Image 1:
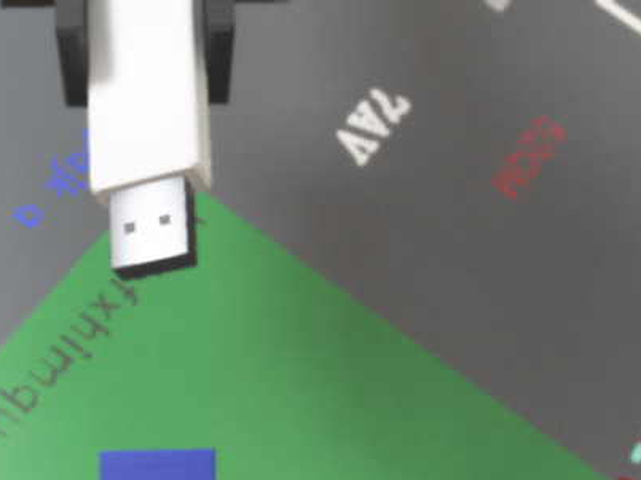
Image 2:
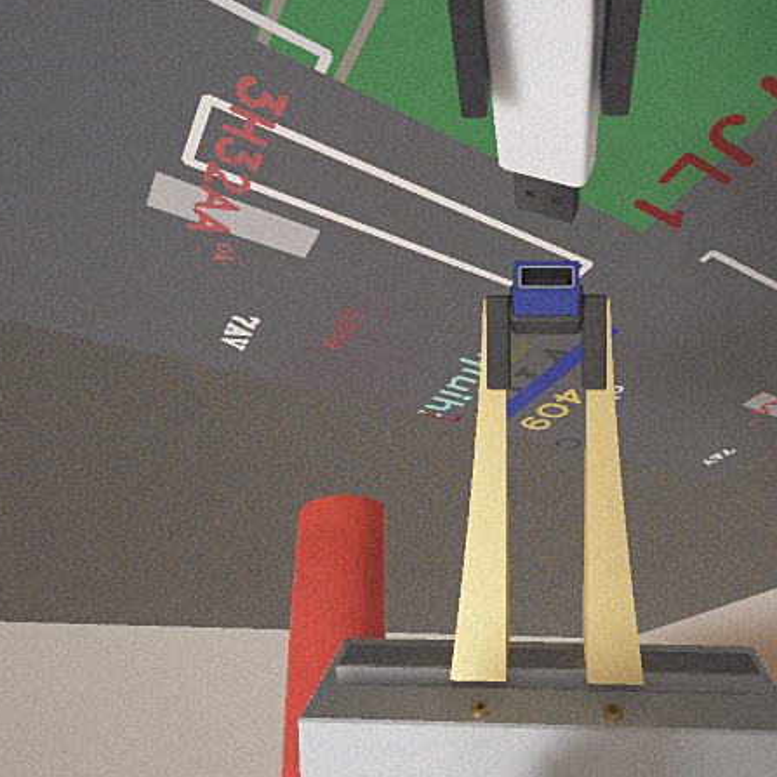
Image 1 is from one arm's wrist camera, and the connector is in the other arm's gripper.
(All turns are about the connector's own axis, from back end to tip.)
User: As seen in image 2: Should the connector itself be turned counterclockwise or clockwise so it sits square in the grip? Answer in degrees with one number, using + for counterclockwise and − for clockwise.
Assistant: 20
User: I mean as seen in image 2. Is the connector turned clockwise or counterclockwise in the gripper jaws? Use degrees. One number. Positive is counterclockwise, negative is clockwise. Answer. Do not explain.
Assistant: -20
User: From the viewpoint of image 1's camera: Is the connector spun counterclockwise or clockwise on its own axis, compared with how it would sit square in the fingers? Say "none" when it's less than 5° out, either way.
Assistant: counterclockwise
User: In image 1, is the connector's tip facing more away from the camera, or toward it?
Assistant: toward
